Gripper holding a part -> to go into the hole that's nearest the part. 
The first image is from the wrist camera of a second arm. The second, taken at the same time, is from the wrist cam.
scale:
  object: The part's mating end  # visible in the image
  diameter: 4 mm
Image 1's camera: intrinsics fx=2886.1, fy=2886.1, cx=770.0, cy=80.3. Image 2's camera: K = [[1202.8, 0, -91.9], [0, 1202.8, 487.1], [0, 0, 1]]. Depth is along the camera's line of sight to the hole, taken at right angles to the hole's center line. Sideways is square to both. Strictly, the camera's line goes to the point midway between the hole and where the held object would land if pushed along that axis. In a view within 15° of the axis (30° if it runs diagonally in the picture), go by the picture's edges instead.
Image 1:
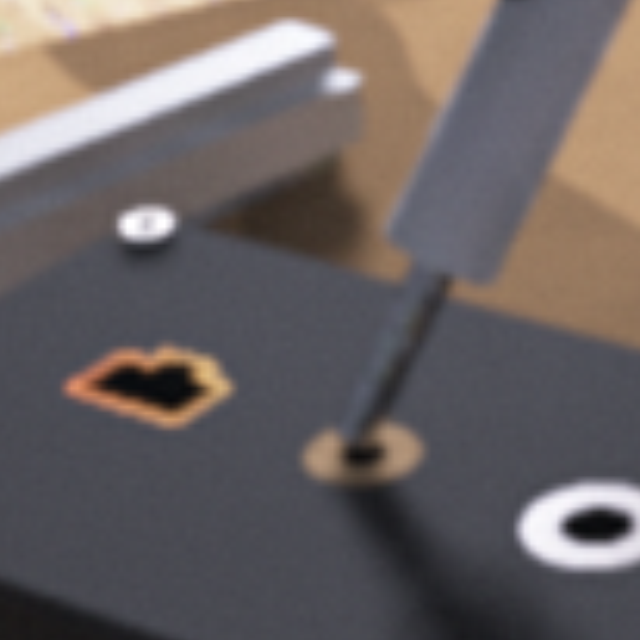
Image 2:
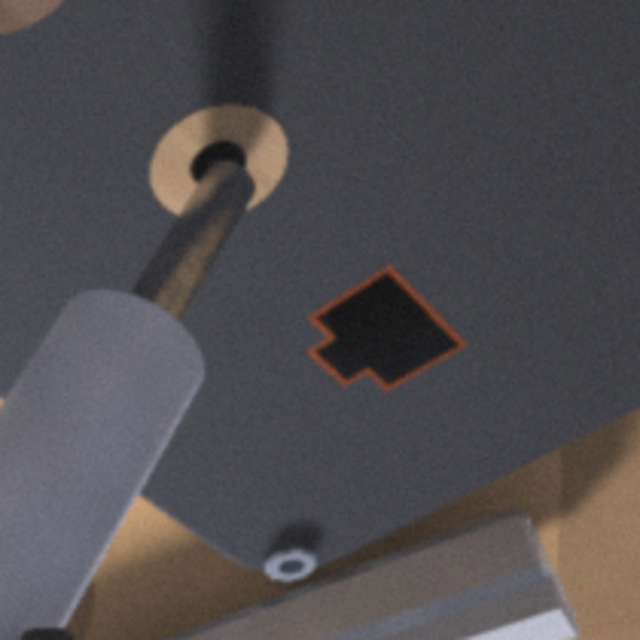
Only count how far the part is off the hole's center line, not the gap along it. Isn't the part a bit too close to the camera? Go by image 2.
No

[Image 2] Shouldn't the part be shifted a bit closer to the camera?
Yes

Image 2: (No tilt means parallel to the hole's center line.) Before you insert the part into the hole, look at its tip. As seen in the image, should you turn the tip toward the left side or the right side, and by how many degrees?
The left side, 32 degrees

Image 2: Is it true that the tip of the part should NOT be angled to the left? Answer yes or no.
no

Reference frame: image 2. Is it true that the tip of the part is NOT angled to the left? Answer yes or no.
yes

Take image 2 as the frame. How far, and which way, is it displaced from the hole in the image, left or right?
0.8 mm right

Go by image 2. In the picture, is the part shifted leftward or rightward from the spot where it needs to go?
It's shifted rightward.

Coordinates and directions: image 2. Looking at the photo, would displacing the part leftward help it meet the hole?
Yes
